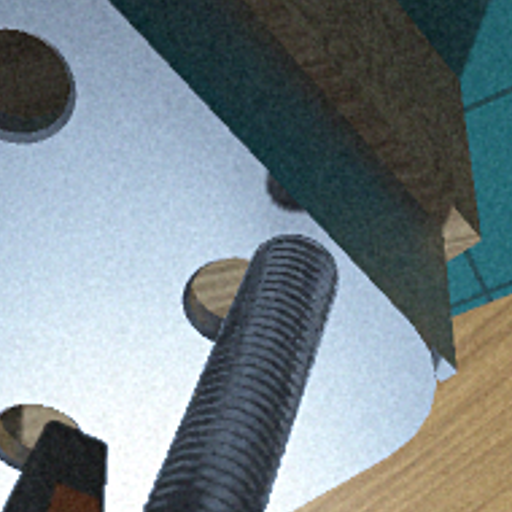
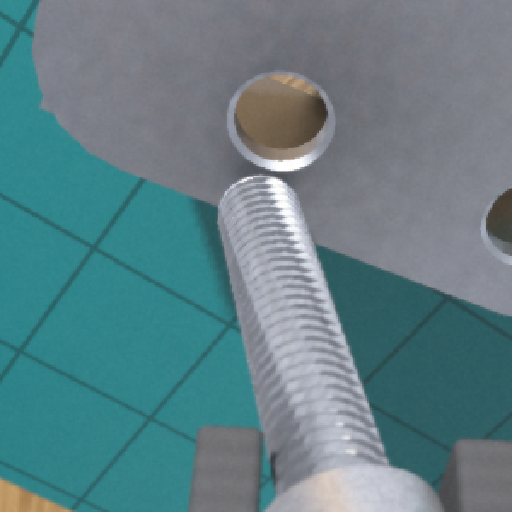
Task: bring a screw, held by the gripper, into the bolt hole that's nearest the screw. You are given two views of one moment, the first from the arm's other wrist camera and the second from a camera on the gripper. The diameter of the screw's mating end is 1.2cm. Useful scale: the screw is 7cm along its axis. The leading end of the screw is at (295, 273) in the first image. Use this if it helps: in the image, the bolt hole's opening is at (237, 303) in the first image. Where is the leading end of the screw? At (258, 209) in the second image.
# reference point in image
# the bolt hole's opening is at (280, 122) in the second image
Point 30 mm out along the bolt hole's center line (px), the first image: (223, 452)
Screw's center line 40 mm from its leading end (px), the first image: (224, 459)
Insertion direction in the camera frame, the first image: [0.05, -0.71, 0.70]
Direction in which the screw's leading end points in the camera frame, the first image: [0.21, -0.63, 0.75]
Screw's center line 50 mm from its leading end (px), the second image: (326, 457)
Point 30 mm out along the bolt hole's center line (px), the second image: (273, 233)
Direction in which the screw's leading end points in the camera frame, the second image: [-0.18, -0.57, 0.80]
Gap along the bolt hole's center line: 5.1 mm
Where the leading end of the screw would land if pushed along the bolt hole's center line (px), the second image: (259, 192)
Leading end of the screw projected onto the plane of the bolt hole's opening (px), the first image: (296, 250)

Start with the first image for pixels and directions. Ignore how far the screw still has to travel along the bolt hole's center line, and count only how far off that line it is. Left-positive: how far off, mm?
-7.3 mm

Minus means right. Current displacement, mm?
-7.3 mm

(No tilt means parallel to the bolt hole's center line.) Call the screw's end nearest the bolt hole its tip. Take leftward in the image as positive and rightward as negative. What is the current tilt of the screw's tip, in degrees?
-10°

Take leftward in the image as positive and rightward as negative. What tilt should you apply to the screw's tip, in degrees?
10°

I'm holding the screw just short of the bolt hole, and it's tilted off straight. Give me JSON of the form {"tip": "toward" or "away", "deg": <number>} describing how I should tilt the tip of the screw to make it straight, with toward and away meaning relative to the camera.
{"tip": "toward", "deg": 5}

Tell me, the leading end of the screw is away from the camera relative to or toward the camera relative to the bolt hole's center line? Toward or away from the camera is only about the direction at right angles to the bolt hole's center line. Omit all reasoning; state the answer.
Toward
